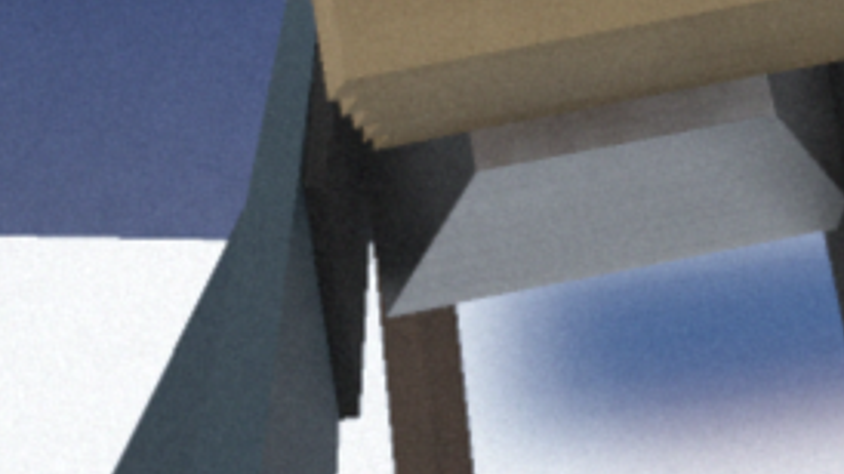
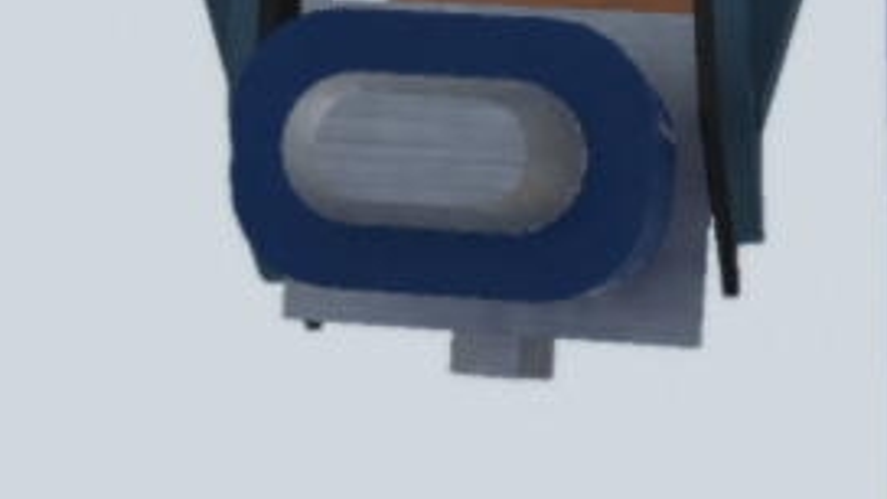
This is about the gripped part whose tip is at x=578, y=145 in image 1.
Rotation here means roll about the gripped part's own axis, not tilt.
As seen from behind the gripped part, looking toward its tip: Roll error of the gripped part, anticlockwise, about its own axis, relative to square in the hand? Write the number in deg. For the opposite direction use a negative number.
8
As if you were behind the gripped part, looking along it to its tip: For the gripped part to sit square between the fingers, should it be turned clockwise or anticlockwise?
Clockwise
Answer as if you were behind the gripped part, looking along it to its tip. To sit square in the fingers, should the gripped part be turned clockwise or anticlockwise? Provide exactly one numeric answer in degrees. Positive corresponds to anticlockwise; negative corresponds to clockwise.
-8
